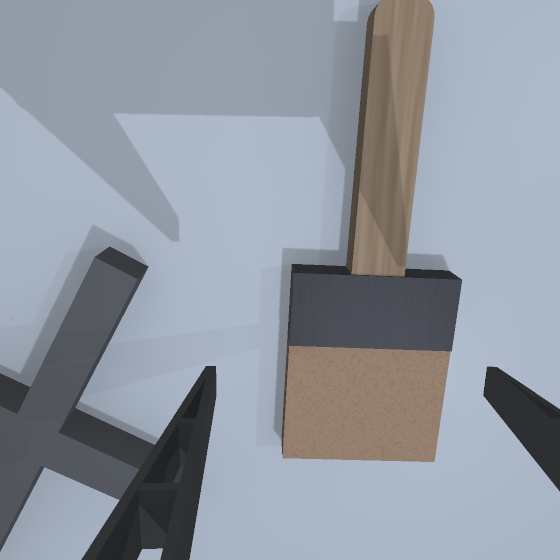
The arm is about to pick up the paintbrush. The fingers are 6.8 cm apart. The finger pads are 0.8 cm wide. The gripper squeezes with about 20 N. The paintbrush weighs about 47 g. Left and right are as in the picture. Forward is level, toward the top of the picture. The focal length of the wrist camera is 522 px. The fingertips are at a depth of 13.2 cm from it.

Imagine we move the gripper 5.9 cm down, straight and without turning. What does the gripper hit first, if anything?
The paintbrush

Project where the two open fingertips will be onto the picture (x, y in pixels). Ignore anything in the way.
(230, 307) and (418, 308)
